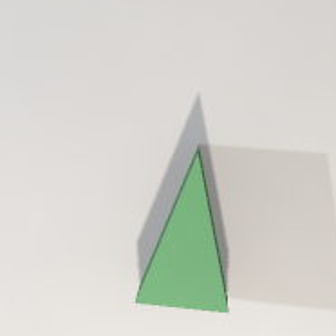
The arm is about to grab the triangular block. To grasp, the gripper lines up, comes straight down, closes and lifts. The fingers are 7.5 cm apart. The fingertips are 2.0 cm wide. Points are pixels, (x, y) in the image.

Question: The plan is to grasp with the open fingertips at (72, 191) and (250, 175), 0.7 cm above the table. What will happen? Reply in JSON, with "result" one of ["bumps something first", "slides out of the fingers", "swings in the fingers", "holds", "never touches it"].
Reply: {"result": "holds"}
